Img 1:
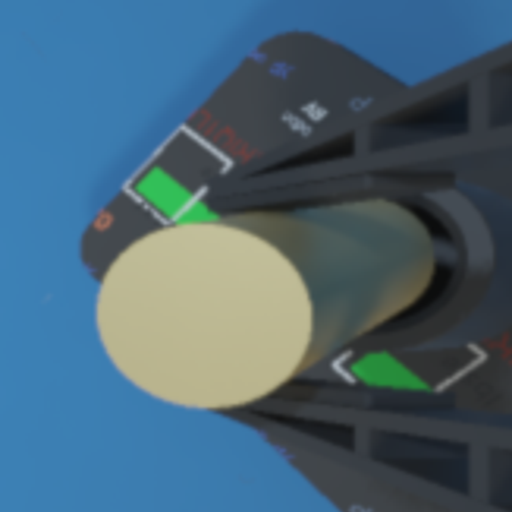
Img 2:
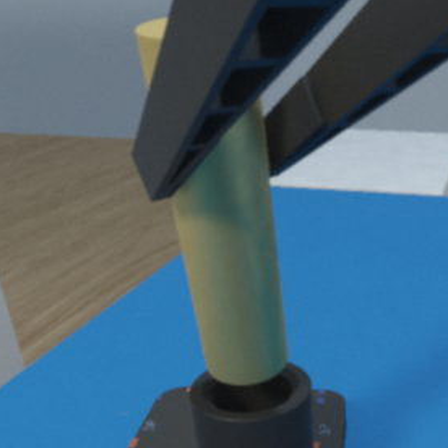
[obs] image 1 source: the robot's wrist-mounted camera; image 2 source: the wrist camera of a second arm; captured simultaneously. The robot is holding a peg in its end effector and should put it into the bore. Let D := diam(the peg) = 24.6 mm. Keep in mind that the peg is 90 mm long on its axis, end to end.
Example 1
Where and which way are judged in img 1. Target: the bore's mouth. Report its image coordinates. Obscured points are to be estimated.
[367, 260]

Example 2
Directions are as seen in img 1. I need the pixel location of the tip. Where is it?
[349, 259]

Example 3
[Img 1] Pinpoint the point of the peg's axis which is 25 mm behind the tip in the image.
[317, 271]

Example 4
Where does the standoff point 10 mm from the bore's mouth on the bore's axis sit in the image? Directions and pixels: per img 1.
[349, 259]

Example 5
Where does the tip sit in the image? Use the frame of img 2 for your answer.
[247, 358]

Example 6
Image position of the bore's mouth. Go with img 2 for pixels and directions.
[250, 385]

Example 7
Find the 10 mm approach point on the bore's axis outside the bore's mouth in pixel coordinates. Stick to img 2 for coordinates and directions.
[248, 357]

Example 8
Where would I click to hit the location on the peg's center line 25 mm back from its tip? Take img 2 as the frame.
[236, 287]

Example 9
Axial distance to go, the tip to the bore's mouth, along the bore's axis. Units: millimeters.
9.7 mm

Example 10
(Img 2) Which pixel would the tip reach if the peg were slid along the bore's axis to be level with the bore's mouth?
[250, 385]

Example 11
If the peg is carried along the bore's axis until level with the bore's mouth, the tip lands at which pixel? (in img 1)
[366, 261]

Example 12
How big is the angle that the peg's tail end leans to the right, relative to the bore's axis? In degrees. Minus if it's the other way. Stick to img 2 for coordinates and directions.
-2.6

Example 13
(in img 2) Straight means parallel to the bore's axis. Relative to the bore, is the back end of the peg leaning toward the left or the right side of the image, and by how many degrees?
Toward the left side, 2.6 degrees

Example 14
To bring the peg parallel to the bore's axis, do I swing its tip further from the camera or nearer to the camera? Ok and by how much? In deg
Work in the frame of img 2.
8.7 deg nearer

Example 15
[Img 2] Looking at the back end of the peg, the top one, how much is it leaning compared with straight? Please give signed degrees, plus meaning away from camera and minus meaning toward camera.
-8.7°
